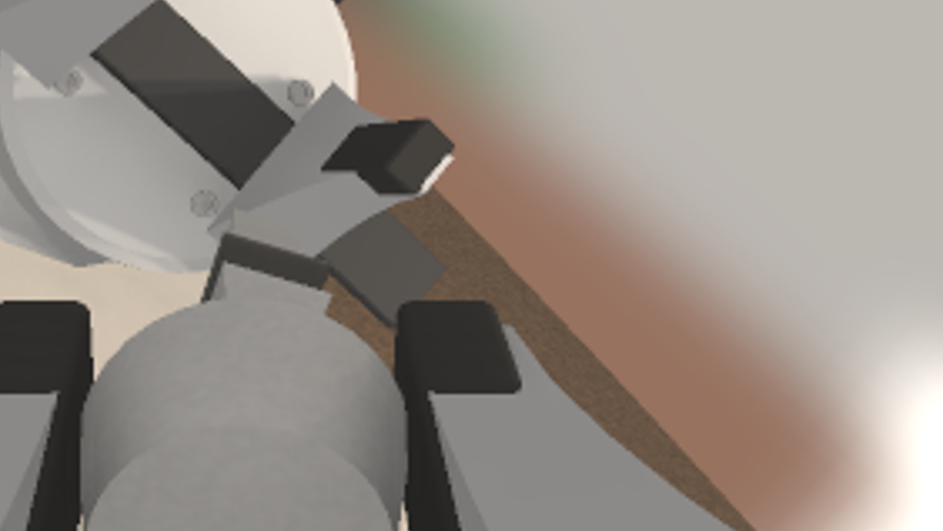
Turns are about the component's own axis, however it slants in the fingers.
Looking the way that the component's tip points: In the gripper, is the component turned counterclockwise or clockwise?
Clockwise
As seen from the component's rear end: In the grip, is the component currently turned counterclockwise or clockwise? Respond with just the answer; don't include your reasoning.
Clockwise
